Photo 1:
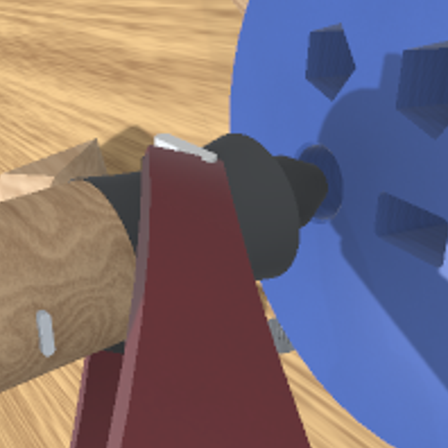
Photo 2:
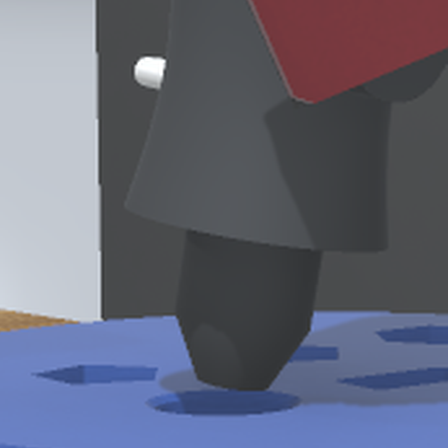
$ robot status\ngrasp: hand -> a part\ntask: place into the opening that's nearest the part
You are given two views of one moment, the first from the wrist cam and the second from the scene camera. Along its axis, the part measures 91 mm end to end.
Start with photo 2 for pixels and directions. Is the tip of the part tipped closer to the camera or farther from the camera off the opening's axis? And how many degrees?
2° farther

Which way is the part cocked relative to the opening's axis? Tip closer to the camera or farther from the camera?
Farther

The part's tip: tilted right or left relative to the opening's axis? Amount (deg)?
9° left

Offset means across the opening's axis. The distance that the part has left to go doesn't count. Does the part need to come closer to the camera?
Yes.

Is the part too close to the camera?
No.

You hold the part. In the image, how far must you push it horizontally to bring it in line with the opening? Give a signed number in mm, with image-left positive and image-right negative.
+1 mm
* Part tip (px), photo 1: (313, 182)
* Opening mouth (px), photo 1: (315, 183)
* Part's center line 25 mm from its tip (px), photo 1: (225, 214)
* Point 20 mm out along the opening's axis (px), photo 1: (241, 193)
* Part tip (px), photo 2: (232, 382)
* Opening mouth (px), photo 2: (224, 402)
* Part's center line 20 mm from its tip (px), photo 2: (257, 219)
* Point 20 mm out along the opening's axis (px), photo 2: (222, 235)
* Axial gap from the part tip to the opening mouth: 2 mm
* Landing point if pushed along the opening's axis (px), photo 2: (232, 399)
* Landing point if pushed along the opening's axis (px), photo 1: (320, 181)

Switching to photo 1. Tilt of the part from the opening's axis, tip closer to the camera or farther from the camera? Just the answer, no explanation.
Farther
